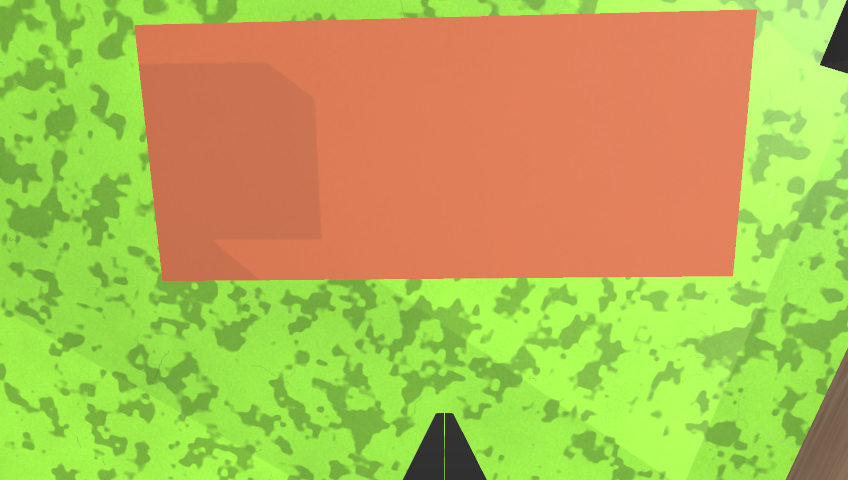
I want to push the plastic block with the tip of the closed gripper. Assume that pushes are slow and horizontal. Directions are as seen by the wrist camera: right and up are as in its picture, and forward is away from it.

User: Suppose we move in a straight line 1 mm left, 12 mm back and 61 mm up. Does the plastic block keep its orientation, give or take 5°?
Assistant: Yes.
